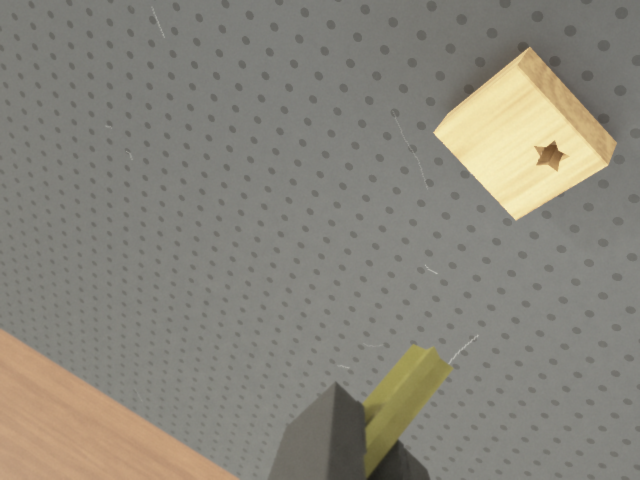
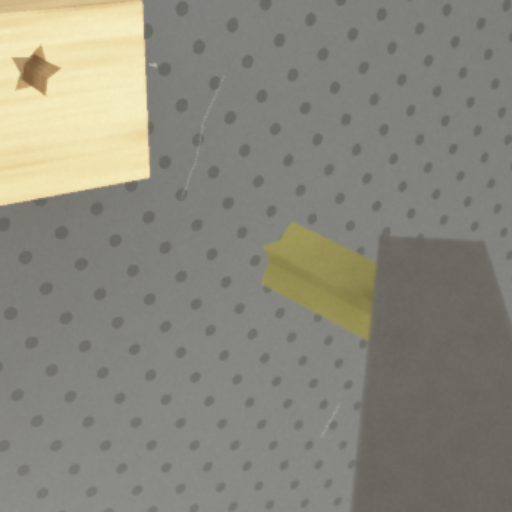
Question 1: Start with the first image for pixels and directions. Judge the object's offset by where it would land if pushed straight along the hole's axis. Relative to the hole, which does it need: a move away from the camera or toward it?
away

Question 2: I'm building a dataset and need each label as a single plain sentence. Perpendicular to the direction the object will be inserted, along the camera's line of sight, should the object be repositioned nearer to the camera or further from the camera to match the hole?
It should be repositioned further from the camera.

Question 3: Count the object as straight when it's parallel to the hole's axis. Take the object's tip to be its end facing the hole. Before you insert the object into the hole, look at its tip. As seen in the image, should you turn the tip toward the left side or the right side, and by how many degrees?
The left side, 10 degrees

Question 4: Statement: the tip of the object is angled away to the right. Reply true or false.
true

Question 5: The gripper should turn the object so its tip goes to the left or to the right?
So the tip goes to the left.

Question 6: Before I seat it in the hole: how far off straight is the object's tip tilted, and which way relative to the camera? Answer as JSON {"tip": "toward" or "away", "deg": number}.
{"tip": "toward", "deg": 11}

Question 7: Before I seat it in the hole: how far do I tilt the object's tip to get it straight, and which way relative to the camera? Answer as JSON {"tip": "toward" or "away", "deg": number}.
{"tip": "away", "deg": 11}

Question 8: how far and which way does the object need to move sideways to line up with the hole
2.4 mm right

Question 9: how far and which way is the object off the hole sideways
2.4 mm left
